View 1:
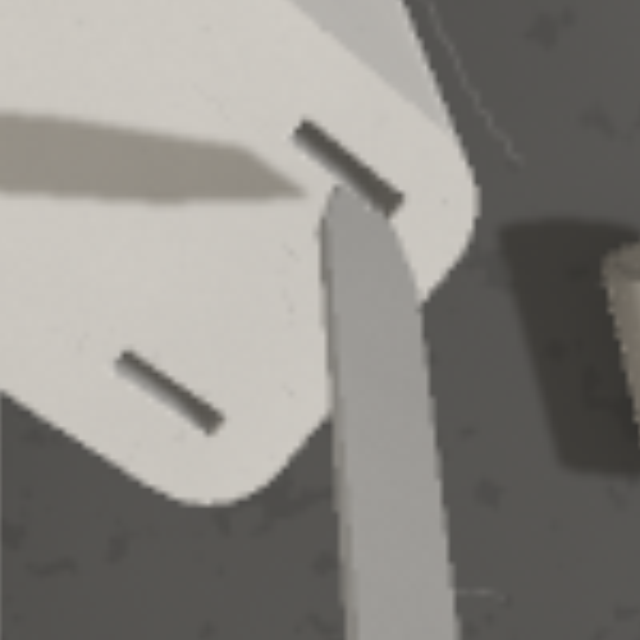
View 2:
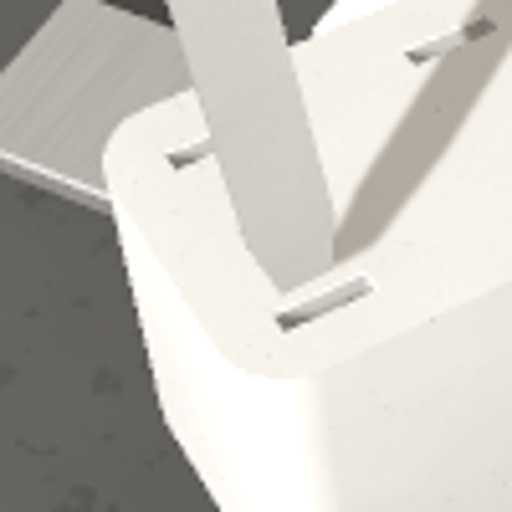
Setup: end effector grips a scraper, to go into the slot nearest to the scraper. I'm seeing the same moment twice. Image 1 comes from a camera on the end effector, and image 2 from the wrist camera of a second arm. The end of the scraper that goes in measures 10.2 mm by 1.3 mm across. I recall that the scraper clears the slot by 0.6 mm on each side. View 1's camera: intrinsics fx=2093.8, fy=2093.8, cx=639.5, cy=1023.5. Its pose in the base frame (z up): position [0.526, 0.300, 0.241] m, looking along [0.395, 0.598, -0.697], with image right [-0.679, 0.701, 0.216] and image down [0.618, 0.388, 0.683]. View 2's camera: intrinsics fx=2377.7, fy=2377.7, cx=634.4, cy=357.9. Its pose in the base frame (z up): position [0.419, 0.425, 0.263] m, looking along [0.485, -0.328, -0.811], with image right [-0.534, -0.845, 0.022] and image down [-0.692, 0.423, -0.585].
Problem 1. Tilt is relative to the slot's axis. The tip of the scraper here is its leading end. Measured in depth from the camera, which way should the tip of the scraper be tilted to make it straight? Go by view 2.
Away from the camera

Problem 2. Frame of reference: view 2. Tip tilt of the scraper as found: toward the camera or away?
As found, the tip is tilted 8.1° toward the camera.

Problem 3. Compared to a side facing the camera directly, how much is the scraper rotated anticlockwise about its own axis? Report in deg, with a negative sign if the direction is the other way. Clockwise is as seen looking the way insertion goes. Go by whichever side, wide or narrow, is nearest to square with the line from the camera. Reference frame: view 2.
15.0

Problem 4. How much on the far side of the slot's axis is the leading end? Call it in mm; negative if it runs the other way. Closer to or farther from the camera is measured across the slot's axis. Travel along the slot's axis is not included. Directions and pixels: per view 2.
-0.1

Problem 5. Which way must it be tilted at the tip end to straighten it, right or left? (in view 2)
left

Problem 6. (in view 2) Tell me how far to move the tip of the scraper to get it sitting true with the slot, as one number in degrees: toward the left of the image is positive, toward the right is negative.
6.0°
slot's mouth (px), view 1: (346, 170)
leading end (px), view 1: (363, 206)
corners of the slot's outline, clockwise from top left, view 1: (305, 118), (403, 198), (386, 219), (288, 141)
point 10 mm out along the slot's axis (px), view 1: (360, 216)
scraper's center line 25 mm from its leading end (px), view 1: (379, 376)
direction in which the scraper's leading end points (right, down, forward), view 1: [-0.13, -0.80, 0.59]
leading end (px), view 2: (305, 281)
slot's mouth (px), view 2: (325, 301)
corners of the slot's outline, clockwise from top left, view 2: (274, 314), (364, 272), (375, 287), (285, 330)
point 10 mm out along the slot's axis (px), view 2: (317, 245)
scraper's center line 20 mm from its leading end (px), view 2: (265, 147)
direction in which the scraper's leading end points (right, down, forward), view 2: [0.11, 0.67, 0.73]
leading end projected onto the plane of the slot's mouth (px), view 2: (309, 304)
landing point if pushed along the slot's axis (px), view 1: (357, 187)

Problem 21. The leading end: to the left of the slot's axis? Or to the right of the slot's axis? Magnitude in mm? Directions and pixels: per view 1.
0.5 mm right
